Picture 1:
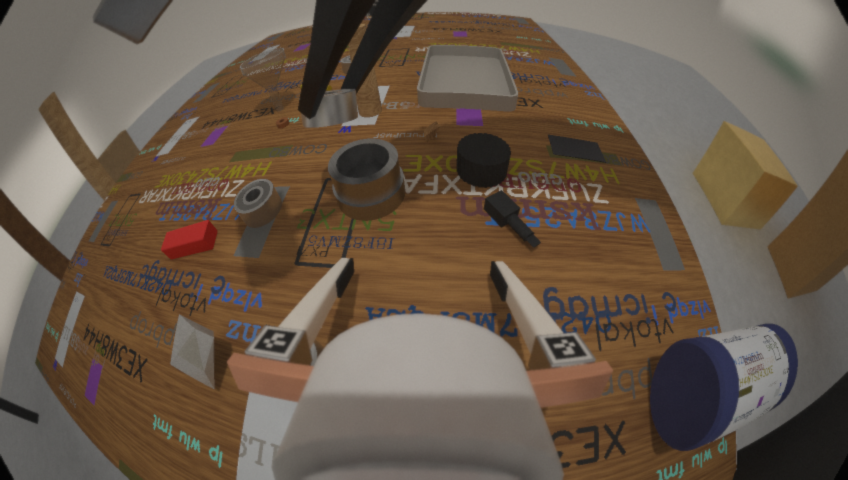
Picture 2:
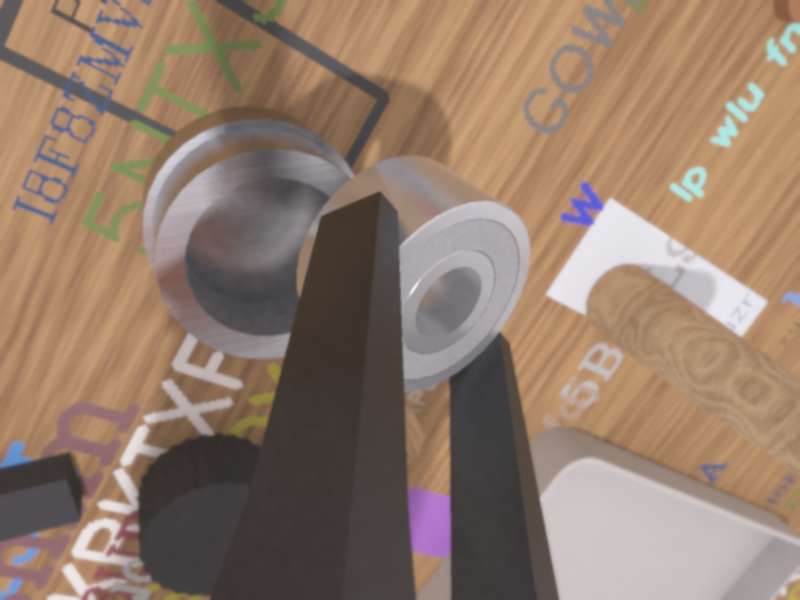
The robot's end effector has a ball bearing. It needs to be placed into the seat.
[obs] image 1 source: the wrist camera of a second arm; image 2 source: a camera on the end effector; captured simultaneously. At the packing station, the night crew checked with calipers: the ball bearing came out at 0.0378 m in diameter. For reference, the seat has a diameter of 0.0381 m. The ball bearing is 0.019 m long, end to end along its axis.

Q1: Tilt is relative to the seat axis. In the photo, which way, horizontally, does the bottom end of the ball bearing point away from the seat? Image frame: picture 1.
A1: Left

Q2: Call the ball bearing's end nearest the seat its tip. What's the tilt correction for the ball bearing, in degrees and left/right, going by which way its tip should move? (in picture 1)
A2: 7° right

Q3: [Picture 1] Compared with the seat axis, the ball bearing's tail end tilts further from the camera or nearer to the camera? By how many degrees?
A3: Further, 18°

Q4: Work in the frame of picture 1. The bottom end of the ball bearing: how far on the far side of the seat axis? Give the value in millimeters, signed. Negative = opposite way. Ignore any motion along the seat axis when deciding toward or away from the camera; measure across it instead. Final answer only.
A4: 14.7

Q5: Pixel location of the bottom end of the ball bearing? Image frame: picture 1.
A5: (330, 120)

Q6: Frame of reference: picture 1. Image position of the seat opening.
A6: (362, 159)

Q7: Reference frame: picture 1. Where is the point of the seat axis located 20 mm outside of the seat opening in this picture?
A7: (356, 136)

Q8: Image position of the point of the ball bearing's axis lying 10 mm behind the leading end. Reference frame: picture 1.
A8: (328, 106)

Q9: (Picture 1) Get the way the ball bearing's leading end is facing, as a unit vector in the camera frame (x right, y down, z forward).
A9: [0.02, 0.82, 0.58]

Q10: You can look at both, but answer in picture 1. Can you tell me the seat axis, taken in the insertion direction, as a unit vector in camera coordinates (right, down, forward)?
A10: [0.04, 0.57, 0.82]

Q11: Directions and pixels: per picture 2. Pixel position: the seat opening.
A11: (273, 260)

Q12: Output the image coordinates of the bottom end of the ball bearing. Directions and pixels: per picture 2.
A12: (386, 251)

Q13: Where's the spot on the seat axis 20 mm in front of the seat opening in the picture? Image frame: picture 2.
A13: (291, 299)

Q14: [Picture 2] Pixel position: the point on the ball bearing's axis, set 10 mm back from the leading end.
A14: (418, 277)

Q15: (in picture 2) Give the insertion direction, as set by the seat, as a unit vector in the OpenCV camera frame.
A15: [-0.33, -0.43, 0.84]

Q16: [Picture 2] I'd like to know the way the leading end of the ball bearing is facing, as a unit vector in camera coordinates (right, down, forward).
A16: [-0.58, -0.52, 0.62]

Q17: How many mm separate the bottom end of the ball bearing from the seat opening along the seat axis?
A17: 29.3 mm

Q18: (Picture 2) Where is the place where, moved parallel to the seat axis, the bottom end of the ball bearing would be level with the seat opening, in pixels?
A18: (344, 202)

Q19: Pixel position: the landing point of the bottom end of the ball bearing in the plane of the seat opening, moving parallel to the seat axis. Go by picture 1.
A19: (340, 153)
